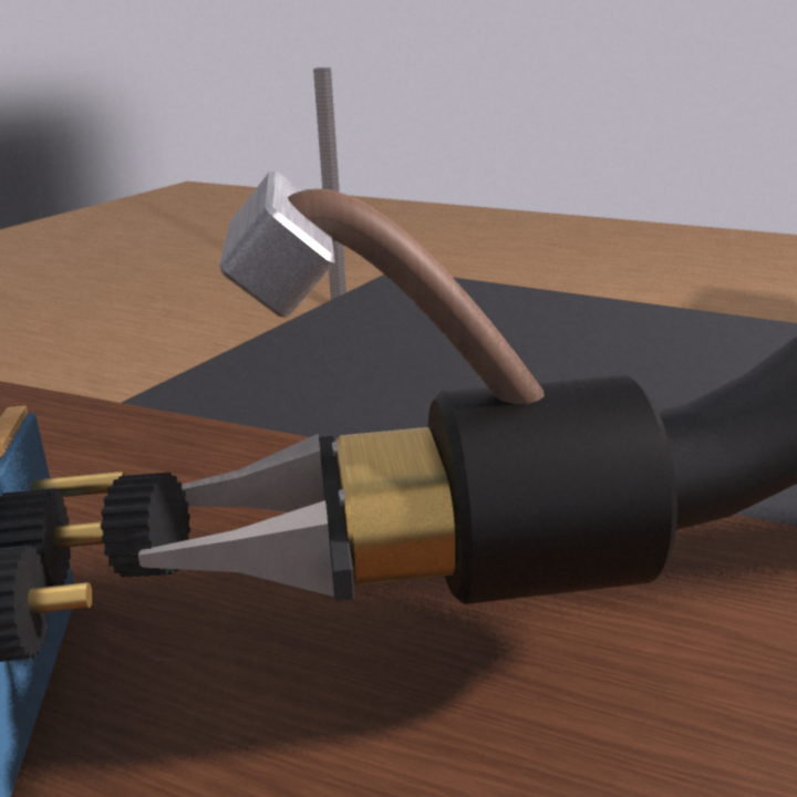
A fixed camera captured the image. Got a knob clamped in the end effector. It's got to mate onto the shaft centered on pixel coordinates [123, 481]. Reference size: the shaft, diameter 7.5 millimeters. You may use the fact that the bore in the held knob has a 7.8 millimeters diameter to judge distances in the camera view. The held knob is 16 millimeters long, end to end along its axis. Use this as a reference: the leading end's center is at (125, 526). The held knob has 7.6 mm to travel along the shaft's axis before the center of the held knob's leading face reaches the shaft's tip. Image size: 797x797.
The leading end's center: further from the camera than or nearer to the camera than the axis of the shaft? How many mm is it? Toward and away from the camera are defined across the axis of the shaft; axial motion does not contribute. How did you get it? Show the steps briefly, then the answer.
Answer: Leading end at (125, 526), shaft at (123, 481)
Gap along the axis ≈ 7.6 mm
Pushed straight on, it lands at (102, 528)
Its miss has a component of 25.0 px nearer to the camera
Scale that way ≈ 0.63 px/mm
Offset = 25.0 / 0.63 = 39.7 mm
=> 39.7 mm nearer
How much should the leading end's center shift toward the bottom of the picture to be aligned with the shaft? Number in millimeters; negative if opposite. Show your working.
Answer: Leading end at (125, 526), shaft at (123, 481)
Gap along the axis ≈ 7.6 mm
Pushed straight on, it lands at (102, 528)
Its miss has a component of 44.5 px toward the bottom of the picture
Scale that way ≈ 2.81 px/mm
Offset = 44.5 / 2.81 = 15.8 mm
=> -15.8
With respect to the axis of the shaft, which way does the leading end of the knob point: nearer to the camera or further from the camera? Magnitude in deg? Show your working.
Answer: If it were straight, the knob would be seen about 78° from end-on
It's seen about 63° from end-on
Its rear end leans 78 - 63 = 15° nearer to the camera, so its leading end points further from the camera
=> 15° further
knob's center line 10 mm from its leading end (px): (153, 524)
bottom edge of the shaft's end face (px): (124, 491)
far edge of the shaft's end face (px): (126, 481)
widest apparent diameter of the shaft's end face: 20 px
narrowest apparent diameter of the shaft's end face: 4 px
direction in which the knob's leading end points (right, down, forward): [-0.98, 0.09, 0.16]
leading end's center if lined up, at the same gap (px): (144, 479)
